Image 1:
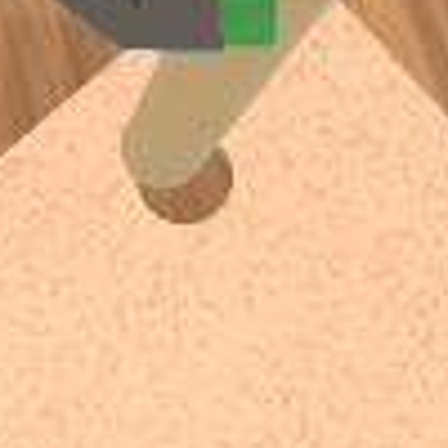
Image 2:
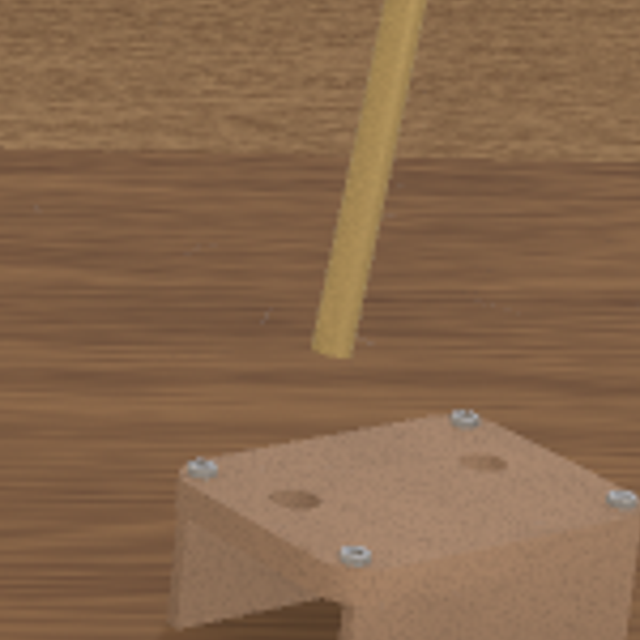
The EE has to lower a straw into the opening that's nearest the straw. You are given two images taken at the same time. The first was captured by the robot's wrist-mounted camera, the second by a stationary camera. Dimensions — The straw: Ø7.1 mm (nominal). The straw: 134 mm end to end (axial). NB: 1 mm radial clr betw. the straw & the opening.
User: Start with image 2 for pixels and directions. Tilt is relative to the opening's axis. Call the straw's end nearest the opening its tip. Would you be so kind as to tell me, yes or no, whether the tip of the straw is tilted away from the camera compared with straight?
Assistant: No

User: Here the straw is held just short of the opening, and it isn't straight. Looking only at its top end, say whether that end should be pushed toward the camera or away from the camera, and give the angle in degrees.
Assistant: Toward the camera, 9°

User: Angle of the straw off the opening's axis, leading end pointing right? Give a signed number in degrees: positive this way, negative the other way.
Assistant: -6

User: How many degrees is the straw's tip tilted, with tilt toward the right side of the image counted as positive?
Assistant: -6°

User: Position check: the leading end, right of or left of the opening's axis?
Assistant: right
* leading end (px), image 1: [162, 146]
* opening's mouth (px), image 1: [185, 177]
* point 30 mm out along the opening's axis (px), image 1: [160, 99]
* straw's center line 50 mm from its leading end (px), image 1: [224, 51]
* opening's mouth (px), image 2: [295, 499]
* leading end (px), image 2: [331, 352]
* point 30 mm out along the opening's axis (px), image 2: [312, 338]
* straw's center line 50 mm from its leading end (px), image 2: [391, 69]
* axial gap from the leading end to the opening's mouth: 27.8 mm
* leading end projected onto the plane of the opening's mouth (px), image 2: [315, 501]
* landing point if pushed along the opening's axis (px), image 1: [185, 214]
